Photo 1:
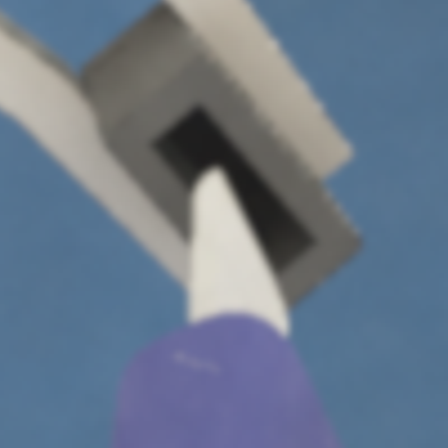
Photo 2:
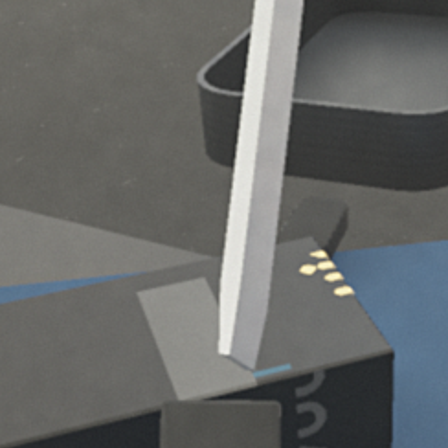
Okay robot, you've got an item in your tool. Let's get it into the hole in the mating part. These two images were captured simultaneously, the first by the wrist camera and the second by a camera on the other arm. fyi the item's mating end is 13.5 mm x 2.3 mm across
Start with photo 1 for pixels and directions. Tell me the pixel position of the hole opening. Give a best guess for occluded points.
[233, 193]
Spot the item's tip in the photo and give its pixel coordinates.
[240, 228]
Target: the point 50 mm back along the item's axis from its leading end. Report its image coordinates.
[242, 386]
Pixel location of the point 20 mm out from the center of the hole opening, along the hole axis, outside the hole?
[254, 231]
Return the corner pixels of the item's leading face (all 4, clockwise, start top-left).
[207, 175], [218, 169], [273, 282], [262, 287]
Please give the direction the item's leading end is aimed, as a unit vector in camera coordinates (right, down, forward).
[0.00, -0.19, 0.98]
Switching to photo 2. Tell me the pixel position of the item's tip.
[237, 362]
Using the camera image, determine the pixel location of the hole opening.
[225, 412]
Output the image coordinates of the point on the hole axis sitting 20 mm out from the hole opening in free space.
[226, 249]
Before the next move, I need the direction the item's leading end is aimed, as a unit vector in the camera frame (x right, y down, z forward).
[-0.11, 0.99, -0.12]
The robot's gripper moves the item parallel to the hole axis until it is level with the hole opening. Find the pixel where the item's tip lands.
[237, 413]
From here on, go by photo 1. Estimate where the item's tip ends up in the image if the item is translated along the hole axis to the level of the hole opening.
[234, 216]
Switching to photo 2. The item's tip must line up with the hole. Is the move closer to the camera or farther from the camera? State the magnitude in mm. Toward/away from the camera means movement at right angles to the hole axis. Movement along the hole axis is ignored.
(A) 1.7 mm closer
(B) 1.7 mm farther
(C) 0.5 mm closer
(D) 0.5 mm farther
A
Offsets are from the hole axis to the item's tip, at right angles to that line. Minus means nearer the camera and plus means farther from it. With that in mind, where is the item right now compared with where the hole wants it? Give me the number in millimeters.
+1.7 mm
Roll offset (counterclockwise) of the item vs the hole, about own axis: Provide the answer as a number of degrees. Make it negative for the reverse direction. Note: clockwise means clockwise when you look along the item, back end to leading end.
-14
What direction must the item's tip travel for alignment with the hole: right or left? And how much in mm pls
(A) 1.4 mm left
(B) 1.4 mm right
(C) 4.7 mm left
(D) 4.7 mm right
A
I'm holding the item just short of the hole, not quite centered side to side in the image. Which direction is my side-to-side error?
Rightward.
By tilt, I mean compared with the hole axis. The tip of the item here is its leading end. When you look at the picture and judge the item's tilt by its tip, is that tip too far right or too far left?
The tip is too far left.
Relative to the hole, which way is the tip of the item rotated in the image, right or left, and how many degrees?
Left, 6 degrees
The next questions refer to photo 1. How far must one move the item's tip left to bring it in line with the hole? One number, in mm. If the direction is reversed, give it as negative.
0.1
